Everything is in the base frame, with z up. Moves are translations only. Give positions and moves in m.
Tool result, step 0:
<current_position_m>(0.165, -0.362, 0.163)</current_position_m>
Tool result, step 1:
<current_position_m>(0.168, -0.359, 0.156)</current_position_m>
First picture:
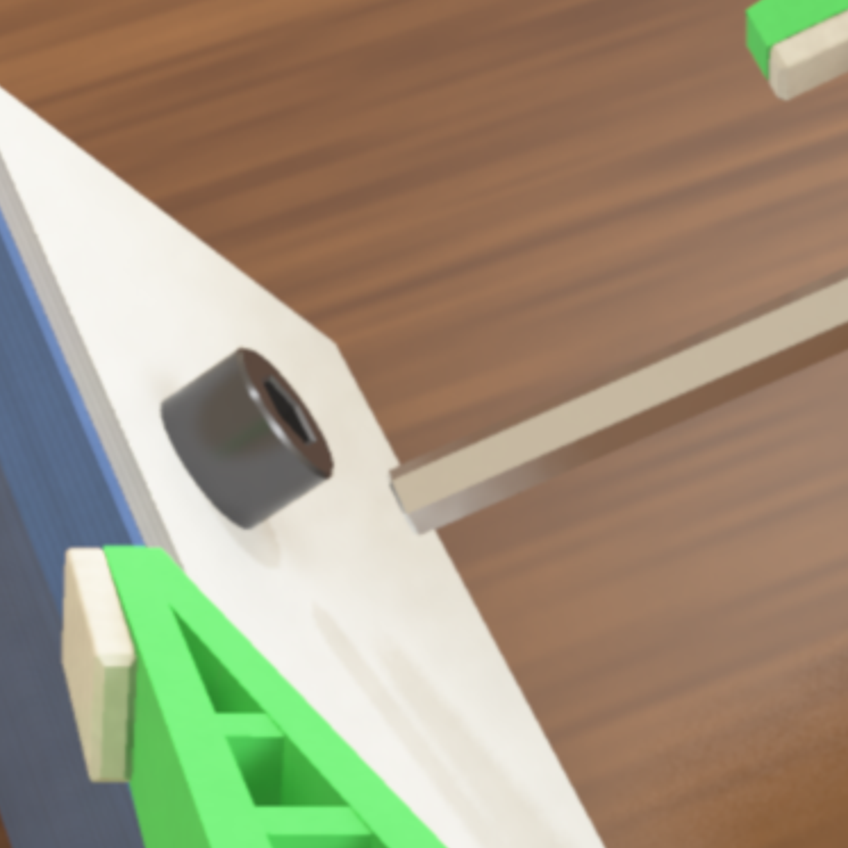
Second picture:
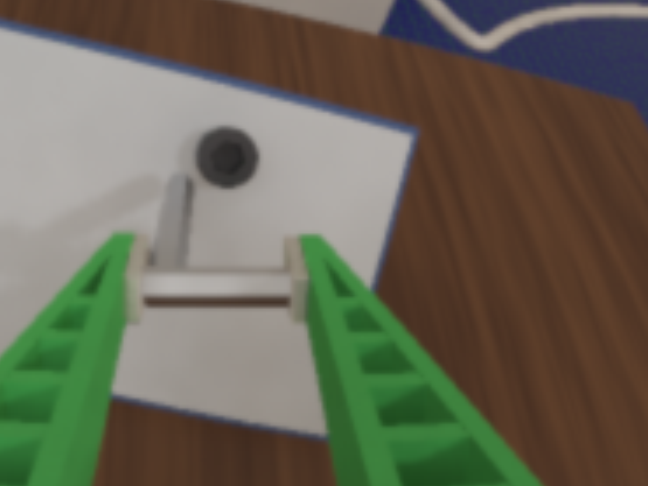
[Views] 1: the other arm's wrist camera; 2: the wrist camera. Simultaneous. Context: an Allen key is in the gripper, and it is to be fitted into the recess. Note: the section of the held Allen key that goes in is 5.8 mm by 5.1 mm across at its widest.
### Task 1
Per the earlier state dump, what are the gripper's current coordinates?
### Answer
(0.168, -0.359, 0.156)
